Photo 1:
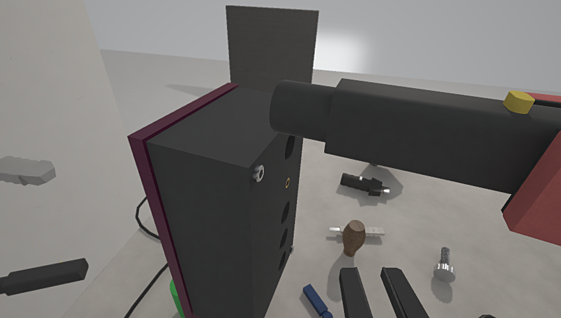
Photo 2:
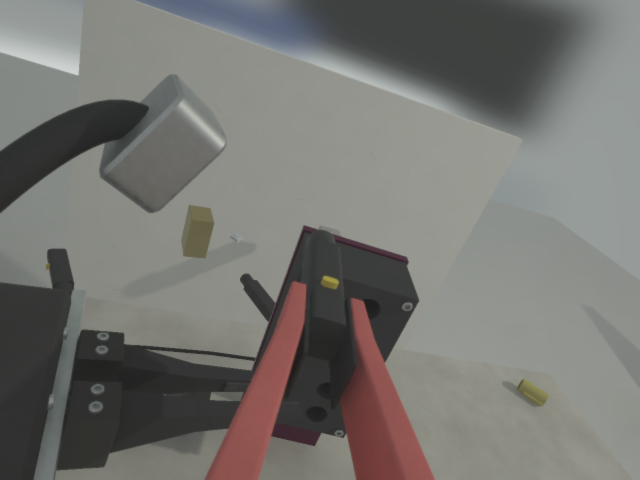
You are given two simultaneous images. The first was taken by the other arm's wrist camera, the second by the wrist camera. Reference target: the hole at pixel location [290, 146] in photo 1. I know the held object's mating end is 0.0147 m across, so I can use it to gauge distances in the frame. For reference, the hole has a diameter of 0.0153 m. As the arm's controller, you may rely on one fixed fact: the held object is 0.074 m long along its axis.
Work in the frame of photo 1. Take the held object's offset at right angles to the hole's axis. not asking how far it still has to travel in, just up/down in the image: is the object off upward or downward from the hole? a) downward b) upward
b

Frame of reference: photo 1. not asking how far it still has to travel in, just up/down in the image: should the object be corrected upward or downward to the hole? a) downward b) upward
a

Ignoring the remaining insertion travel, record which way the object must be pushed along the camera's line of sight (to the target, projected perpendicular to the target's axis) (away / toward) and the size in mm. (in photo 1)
Away, 54 mm
